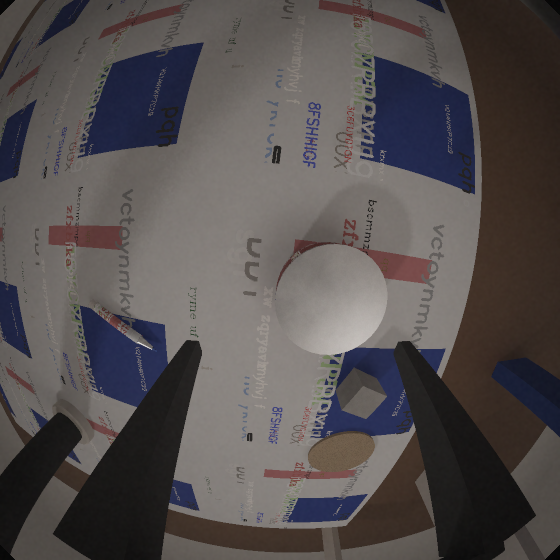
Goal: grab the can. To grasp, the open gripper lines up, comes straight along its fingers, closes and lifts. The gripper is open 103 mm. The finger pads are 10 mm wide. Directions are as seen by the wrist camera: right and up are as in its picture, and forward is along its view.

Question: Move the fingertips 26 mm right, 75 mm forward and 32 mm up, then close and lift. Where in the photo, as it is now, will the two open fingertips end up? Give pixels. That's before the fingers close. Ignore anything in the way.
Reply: (261, 282) and (384, 284)

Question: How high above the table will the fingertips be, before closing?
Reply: 12 mm

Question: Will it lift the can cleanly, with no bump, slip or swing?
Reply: Yes.
